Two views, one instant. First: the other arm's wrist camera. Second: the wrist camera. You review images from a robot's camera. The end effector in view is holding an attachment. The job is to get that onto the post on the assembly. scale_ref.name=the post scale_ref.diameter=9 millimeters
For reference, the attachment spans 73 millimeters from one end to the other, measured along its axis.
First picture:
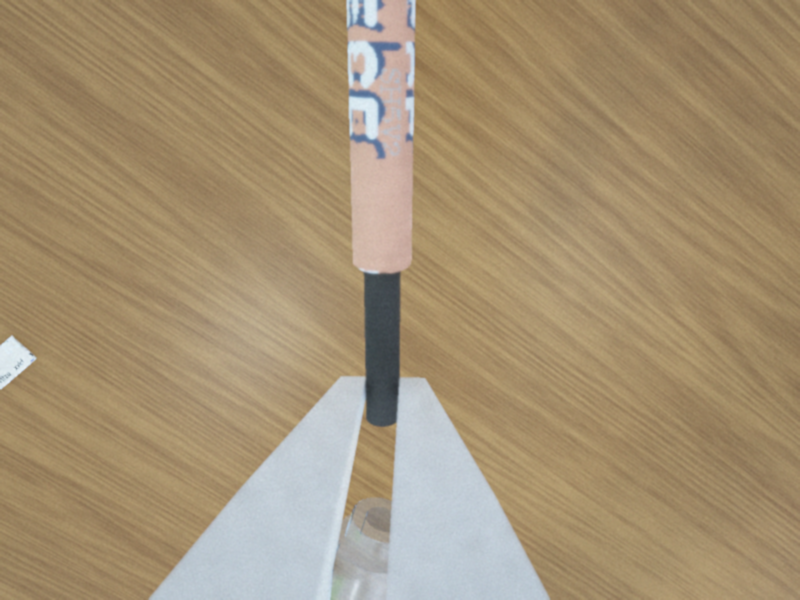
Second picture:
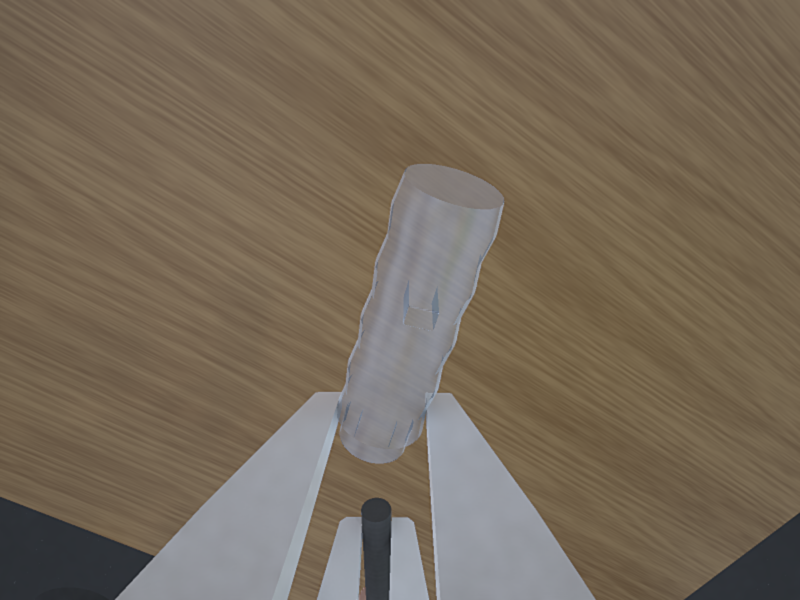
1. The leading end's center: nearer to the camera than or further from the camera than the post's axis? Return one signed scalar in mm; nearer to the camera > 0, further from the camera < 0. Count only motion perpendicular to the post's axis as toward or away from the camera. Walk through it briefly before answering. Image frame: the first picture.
The first picture: leading end at (382, 519), post at (382, 417)
The second picture: leading end at (372, 438), post at (376, 509)
Let g be the gap along the axis, d the offset away from the first picture's camera, and s the offset to the right in the first picture
s ≈ -0.2 mm
In the first picture it looks 28.5 mm out along the axis: 0.84 g - 0.55 d = 28.5
In the second picture it looks 17.9 mm out along the axis: 0.64 g + 0.76 d + 0.1 s = 17.9
Solving: g = 31.8 mm, d = -3.2 mm
=> 3.2
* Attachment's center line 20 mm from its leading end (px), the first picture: (365, 570)
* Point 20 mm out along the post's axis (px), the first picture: (382, 477)
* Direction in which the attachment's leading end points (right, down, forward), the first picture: [0.27, -0.89, -0.37]
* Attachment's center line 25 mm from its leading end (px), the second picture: (396, 365)
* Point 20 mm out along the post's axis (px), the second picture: (374, 461)
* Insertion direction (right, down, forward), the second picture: [0.00, 0.85, 0.52]
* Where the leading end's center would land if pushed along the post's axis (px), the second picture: (375, 518)
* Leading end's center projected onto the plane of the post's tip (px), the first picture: (382, 424)
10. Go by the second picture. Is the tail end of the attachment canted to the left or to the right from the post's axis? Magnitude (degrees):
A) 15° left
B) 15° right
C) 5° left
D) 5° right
B
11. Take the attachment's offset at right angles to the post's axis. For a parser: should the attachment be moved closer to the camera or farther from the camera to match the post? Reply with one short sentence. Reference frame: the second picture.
It should be moved farther from the camera.
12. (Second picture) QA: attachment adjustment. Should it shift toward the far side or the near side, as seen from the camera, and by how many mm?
Far side, 3.3 mm
